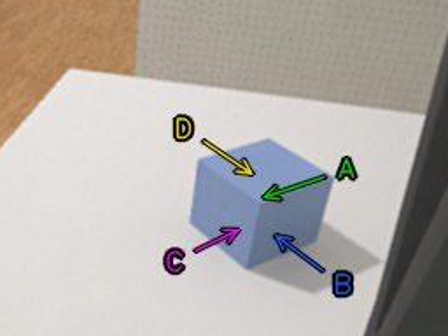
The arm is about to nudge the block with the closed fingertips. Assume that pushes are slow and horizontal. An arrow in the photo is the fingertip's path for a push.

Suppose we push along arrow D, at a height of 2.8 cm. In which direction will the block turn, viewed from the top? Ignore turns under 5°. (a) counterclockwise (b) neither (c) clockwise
c
